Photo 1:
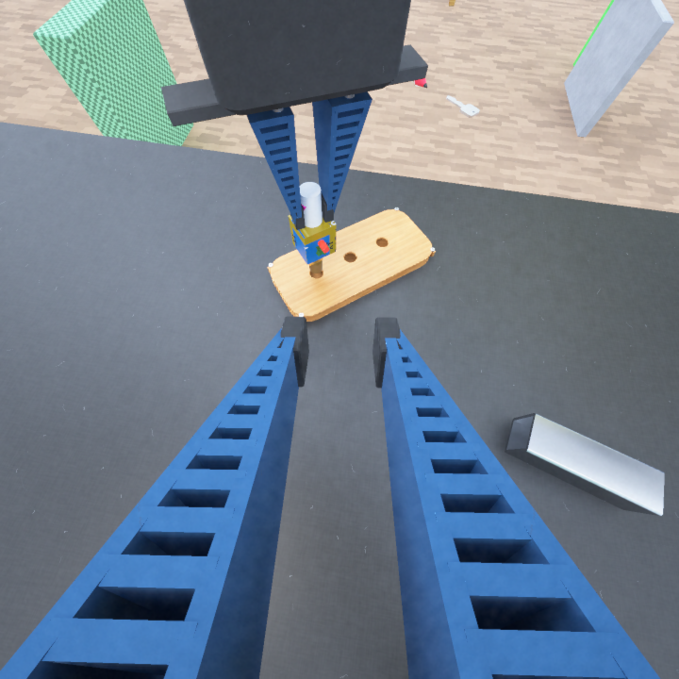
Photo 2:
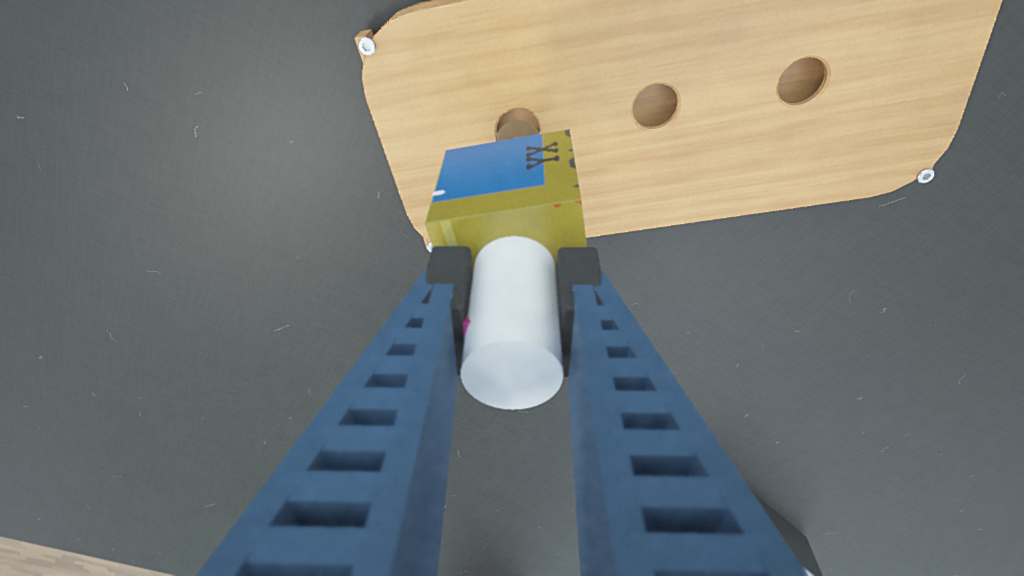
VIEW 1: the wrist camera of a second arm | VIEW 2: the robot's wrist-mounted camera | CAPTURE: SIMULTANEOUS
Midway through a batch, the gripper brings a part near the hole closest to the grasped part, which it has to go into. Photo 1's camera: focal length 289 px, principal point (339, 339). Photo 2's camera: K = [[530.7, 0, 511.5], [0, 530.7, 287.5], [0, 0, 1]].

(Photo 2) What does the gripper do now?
It's lined up and straight, so push it straight in.
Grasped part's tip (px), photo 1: (316, 268)
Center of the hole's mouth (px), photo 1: (316, 272)
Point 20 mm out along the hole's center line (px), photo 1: (315, 259)
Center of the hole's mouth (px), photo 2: (518, 131)
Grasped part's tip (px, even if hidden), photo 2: (518, 141)
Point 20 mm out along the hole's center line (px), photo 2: (517, 162)
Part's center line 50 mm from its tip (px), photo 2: (515, 242)
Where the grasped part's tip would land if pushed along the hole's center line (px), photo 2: (518, 131)
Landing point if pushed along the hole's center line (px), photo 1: (316, 272)
